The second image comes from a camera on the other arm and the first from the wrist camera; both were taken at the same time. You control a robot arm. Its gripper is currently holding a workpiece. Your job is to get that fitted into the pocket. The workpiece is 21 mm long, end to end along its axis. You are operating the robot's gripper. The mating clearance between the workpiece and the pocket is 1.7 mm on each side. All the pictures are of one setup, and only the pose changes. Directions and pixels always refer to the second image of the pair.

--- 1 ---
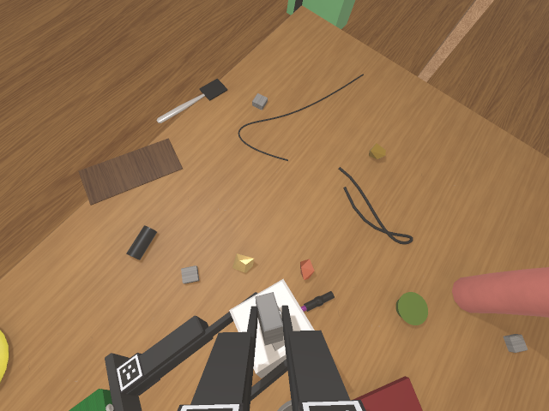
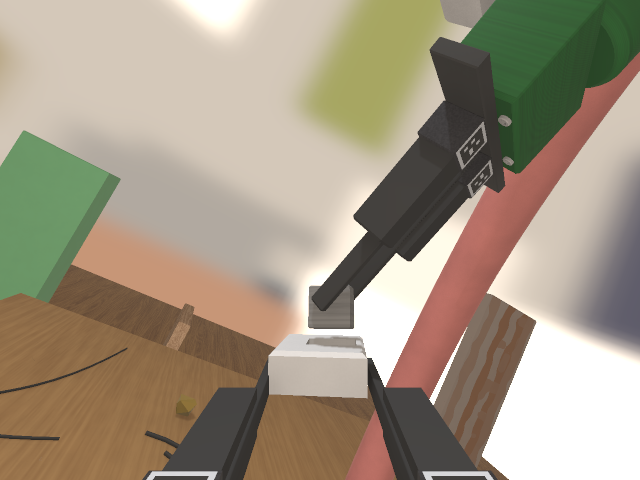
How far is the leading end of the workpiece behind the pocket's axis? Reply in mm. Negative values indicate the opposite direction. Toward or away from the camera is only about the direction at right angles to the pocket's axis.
-3.5
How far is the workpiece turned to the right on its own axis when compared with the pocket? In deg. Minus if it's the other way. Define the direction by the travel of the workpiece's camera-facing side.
-11
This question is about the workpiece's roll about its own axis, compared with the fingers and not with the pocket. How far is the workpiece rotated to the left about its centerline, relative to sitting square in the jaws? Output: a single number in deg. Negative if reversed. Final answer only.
-15
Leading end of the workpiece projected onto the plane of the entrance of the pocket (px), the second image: [331, 343]
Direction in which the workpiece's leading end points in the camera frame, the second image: [-0.01, 0.96, -0.29]

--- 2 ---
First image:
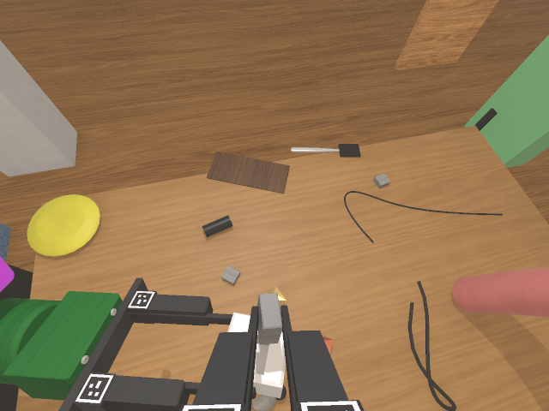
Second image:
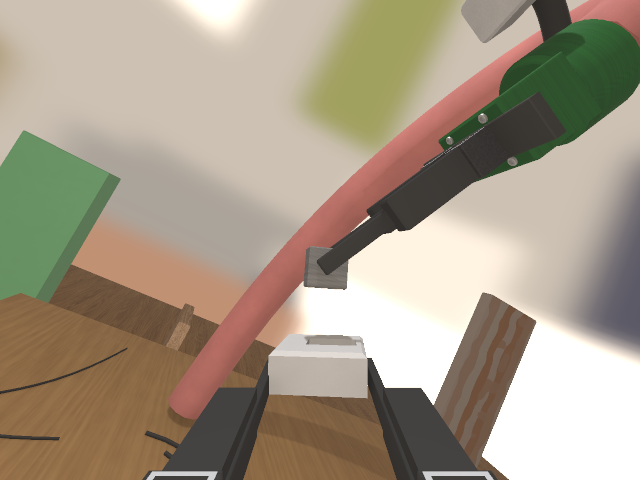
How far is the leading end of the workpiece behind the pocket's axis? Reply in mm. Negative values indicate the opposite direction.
+4.7
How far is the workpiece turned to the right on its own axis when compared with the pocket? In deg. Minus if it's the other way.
+18
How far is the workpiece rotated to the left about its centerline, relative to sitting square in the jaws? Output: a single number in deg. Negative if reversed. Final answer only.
-7
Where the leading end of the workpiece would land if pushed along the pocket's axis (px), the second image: [324, 339]
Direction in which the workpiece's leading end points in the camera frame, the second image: [-0.07, 0.98, -0.16]

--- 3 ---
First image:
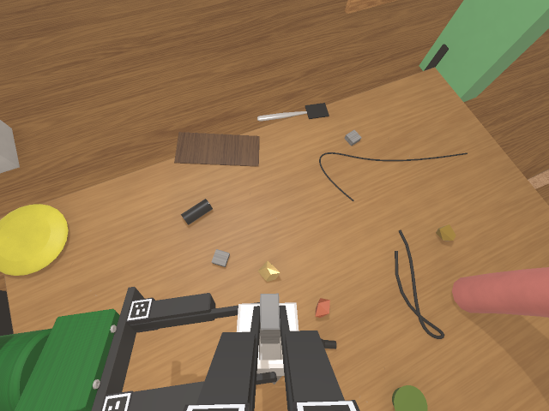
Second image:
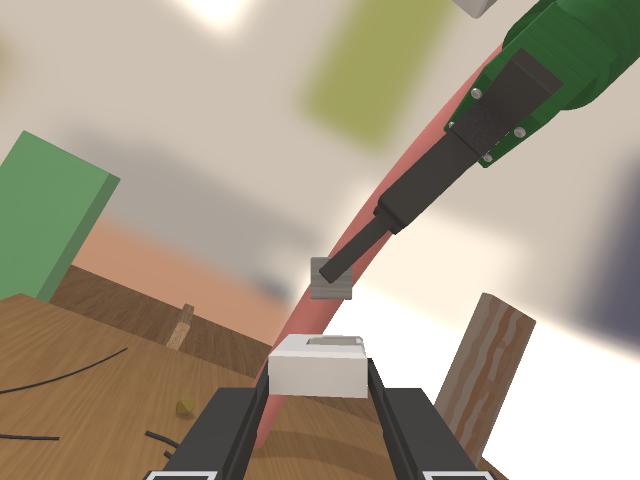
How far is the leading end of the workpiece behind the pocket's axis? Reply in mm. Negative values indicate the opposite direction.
0.0
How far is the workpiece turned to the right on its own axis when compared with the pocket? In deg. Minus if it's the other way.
0
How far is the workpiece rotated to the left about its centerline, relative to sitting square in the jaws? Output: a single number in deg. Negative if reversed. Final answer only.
0
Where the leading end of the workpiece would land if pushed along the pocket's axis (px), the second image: [331, 341]
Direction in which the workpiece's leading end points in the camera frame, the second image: [-0.01, 1.00, -0.09]
